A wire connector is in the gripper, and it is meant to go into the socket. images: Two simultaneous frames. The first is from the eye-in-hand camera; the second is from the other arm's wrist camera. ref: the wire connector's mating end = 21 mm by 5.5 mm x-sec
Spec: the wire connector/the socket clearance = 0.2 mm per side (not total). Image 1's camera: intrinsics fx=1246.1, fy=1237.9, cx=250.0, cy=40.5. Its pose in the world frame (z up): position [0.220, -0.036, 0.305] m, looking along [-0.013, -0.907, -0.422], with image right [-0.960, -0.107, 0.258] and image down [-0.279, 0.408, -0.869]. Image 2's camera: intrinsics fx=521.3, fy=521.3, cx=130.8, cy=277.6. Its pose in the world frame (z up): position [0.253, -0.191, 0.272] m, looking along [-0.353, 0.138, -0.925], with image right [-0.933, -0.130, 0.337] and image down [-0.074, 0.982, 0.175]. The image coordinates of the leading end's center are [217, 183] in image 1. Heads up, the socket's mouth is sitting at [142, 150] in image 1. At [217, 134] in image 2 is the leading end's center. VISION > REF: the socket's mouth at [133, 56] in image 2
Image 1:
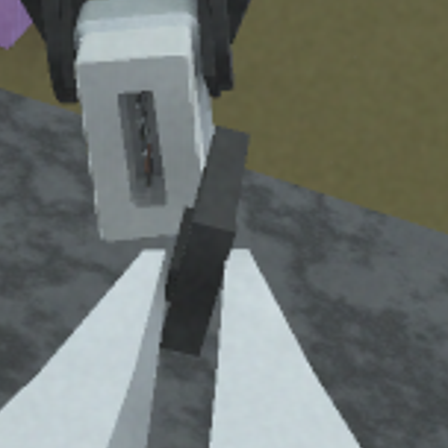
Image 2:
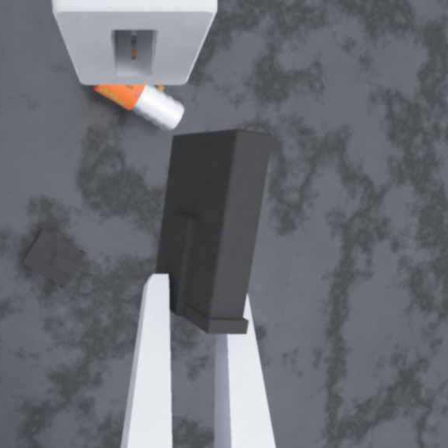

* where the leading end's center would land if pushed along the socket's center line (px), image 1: [217, 152]
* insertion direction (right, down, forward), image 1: [-0.02, -0.39, 0.92]
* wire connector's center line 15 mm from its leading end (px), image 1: [206, 241]
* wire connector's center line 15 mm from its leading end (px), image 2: [202, 236]
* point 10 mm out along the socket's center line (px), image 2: [133, 129]
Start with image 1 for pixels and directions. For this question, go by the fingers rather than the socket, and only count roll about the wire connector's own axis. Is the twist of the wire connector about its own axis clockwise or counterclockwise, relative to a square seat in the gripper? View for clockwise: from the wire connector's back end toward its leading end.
clockwise
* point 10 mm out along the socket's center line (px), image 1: [139, 180]
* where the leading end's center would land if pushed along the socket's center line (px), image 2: [218, 59]
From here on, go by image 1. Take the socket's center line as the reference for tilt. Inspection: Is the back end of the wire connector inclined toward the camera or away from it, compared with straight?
The back end is inclined 5° away from the camera.
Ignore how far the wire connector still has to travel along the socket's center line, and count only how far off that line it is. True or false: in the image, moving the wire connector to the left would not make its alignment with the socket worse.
True
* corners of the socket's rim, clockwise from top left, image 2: [110, 29], [158, 29], [151, 76], [115, 76]
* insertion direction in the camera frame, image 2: [0.00, -0.99, -0.12]
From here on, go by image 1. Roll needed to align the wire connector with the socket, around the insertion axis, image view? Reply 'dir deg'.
ccw 19
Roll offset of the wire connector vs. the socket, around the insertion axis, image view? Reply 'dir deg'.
cw 19
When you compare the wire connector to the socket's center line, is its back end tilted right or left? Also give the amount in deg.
6 degrees left
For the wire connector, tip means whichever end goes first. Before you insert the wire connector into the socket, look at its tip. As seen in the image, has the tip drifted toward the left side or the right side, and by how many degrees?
The right side, 6 degrees
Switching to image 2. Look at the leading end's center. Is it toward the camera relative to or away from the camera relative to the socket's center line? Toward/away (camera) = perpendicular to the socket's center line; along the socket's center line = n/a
away
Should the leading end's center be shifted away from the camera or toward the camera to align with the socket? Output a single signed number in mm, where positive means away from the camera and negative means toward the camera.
-2
